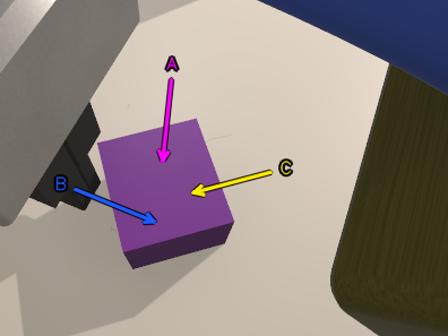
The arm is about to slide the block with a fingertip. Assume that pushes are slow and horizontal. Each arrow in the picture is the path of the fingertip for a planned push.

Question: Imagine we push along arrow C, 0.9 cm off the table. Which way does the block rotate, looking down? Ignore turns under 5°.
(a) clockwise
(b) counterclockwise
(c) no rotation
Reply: c
